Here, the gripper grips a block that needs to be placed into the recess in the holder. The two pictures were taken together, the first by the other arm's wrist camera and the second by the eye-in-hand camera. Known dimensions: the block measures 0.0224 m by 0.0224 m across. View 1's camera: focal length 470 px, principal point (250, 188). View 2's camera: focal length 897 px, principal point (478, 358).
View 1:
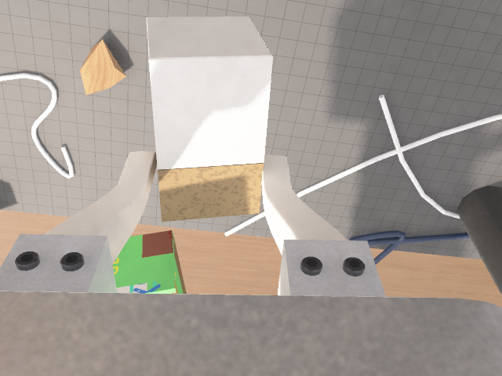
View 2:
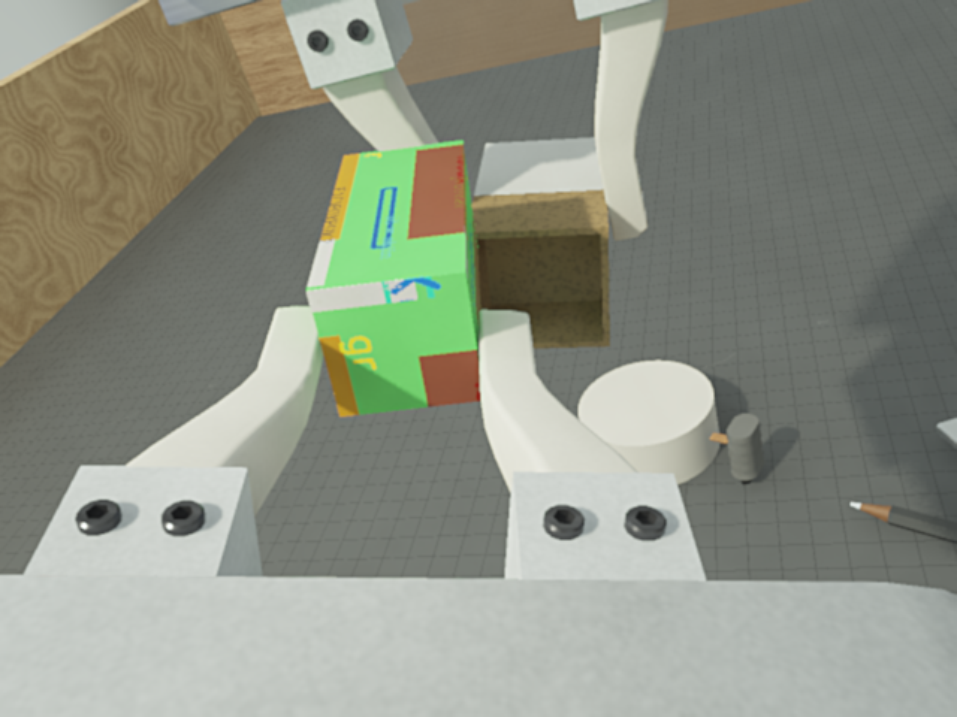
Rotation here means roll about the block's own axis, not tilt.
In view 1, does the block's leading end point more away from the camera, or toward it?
Toward
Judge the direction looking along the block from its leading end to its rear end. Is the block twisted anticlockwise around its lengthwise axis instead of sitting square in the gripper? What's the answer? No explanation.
No
